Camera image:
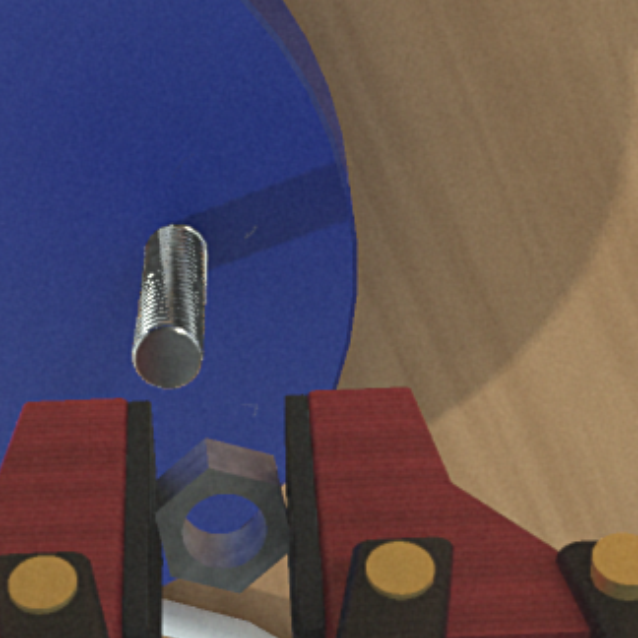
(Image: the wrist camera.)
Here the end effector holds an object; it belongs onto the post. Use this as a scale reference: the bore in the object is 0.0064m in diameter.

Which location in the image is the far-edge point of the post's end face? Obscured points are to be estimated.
(166, 390)
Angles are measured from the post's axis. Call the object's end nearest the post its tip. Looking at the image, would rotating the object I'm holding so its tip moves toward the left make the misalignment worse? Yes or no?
Yes
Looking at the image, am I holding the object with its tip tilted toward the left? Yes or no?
Yes
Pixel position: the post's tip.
(167, 358)
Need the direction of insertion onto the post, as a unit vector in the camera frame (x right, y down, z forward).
[0.00, -0.35, 0.94]
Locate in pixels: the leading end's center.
(220, 497)
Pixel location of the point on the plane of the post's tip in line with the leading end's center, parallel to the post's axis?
(222, 422)
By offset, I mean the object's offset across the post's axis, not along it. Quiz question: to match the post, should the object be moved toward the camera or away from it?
Toward it
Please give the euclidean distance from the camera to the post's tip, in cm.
16.1 cm
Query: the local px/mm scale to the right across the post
12.1
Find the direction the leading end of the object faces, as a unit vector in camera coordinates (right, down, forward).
[-0.07, -0.31, 0.95]
